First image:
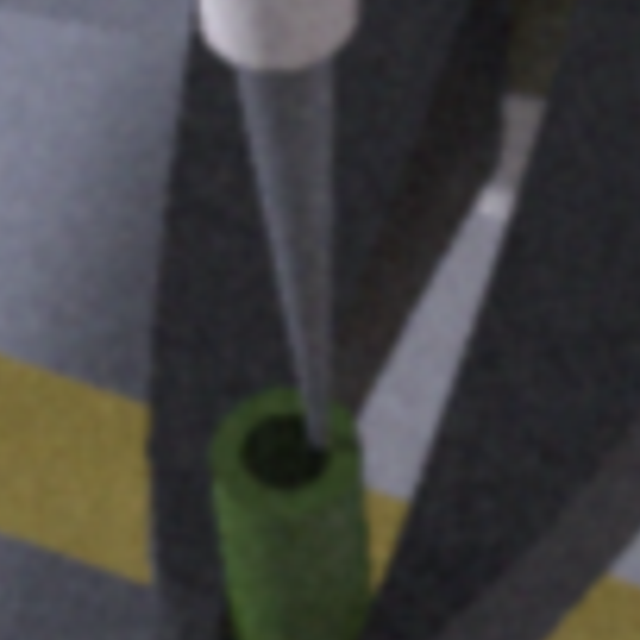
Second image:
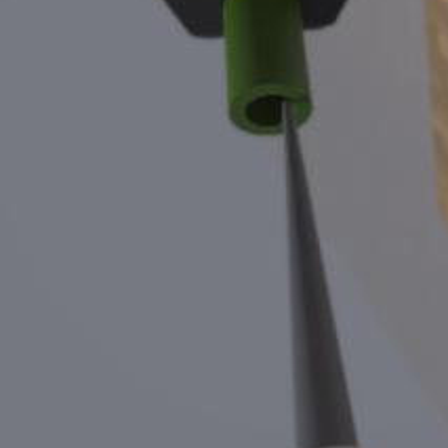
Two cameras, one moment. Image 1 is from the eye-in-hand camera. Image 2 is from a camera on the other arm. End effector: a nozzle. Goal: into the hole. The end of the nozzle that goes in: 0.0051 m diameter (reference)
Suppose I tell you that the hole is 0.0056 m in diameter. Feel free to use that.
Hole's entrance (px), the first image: (286, 451)
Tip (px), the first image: (321, 440)
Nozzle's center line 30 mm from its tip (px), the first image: (287, 98)
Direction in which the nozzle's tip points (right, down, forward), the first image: [0.03, 0.77, 0.64]
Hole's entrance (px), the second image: (270, 111)
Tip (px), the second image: (287, 103)
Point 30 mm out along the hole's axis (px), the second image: (296, 395)
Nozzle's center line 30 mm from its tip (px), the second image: (320, 390)
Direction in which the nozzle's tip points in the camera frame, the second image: [-0.12, -0.79, 0.60]
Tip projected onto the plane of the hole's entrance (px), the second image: (287, 102)
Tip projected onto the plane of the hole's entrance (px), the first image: (321, 441)
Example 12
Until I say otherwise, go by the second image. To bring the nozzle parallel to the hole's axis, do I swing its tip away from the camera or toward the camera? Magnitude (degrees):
Away, 1°
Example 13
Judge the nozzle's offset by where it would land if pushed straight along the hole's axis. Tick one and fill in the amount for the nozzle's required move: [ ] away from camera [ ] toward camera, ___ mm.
Away from camera, 1.1 mm
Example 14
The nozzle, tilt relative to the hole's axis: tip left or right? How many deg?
0°
